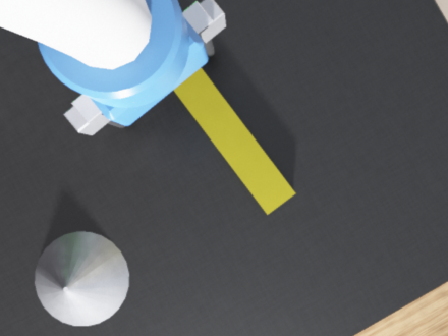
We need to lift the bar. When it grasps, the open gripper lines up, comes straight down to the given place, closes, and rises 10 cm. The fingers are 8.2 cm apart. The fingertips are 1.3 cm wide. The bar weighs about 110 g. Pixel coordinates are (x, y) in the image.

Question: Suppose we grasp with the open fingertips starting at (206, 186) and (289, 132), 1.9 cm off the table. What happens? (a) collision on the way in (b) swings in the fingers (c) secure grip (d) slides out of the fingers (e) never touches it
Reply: c
